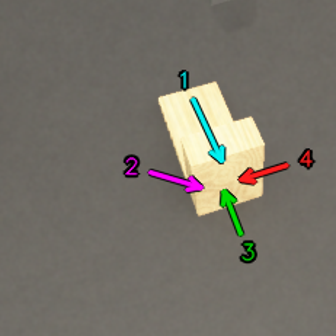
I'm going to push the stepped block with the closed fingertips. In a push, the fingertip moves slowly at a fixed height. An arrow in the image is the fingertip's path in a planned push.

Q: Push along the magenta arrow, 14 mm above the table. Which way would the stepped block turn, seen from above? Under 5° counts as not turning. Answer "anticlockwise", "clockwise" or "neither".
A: anticlockwise

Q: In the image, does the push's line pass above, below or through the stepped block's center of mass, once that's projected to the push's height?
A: Below it

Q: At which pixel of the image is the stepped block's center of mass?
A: [215, 154]

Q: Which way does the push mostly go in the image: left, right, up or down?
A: right
